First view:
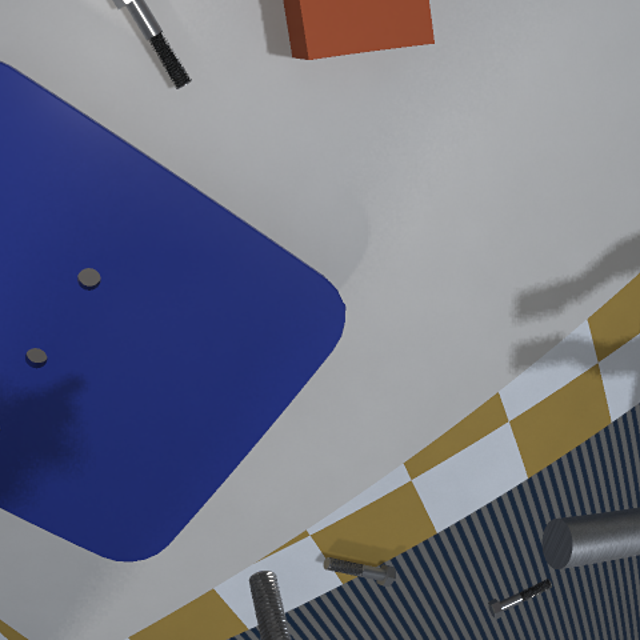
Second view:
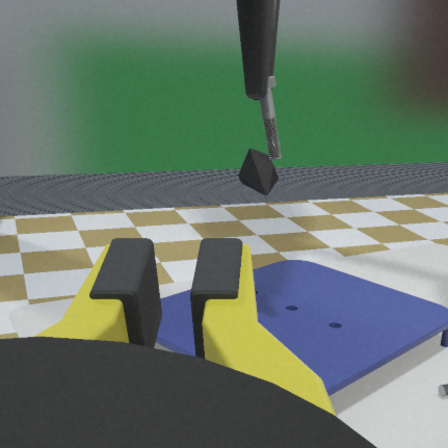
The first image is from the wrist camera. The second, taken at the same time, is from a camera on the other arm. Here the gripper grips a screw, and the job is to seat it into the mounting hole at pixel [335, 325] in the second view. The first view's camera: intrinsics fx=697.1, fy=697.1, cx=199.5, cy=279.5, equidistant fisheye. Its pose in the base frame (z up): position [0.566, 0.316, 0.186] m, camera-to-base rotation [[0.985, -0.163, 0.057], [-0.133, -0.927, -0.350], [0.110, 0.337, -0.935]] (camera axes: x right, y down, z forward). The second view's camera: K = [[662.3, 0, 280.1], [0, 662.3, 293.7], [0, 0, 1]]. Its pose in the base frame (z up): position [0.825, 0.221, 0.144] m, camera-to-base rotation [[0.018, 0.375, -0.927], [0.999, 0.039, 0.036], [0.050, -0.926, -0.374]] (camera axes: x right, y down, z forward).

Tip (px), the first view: (262, 577)
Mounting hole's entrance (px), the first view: (89, 279)
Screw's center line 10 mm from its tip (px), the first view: (272, 625)
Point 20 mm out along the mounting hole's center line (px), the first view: (85, 308)
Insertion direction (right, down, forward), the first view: [-0.11, -0.34, 0.94]
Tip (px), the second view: (275, 158)
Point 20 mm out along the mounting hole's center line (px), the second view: (338, 285)
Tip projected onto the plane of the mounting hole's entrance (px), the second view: (266, 348)
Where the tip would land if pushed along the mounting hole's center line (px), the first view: (207, 371)
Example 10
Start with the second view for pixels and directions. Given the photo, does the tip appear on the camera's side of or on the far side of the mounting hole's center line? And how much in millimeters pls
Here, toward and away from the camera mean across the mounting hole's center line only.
28.9 mm to the camera's side
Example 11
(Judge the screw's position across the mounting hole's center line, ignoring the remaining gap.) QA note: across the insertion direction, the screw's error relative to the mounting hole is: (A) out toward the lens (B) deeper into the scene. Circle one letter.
A
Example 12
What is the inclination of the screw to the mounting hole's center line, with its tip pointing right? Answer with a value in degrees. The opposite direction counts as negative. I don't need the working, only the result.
11
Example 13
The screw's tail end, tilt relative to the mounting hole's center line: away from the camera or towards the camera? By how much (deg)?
0 degrees
